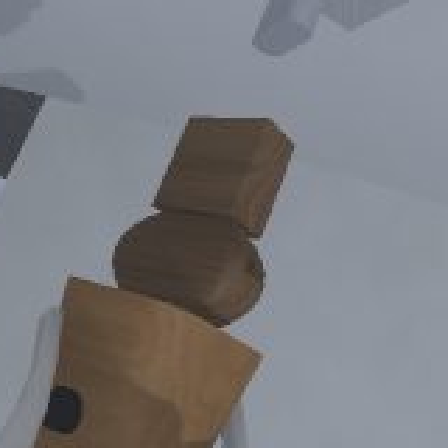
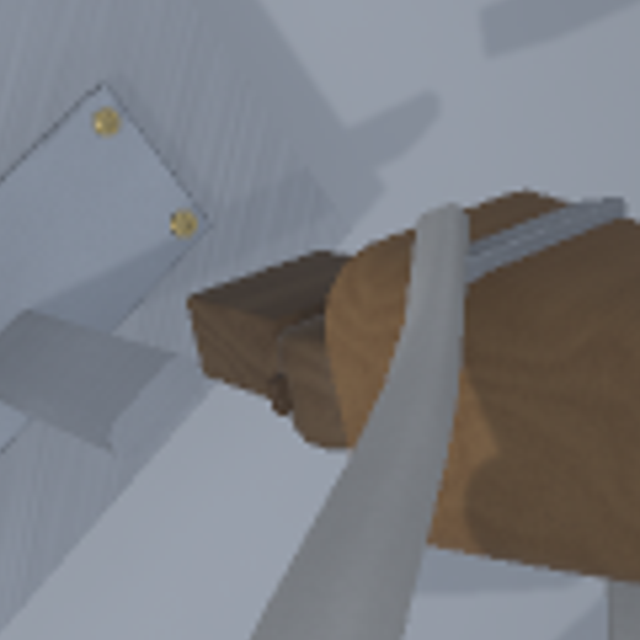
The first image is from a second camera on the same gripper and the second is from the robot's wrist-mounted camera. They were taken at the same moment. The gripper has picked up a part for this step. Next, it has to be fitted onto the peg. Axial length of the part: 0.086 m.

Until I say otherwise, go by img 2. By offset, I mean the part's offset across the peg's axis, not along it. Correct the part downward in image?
Yes

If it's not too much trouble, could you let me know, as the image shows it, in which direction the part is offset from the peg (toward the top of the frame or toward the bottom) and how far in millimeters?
Toward the top of the frame, 17.5 mm

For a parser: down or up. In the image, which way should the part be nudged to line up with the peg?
down

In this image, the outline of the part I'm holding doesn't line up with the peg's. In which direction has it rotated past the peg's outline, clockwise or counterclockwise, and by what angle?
Clockwise, 27°.

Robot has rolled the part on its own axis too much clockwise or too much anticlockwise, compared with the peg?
clockwise

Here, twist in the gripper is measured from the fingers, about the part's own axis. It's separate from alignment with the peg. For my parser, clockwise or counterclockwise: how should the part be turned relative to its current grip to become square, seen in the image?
counterclockwise

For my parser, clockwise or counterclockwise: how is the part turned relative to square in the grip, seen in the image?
clockwise

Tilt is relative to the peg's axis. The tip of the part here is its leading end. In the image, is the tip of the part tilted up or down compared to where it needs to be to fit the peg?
up

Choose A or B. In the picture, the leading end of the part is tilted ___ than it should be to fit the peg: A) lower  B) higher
B

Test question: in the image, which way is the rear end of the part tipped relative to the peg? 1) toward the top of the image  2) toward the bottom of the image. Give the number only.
2

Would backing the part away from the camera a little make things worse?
Yes

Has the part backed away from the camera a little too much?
Yes

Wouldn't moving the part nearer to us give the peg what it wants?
Yes
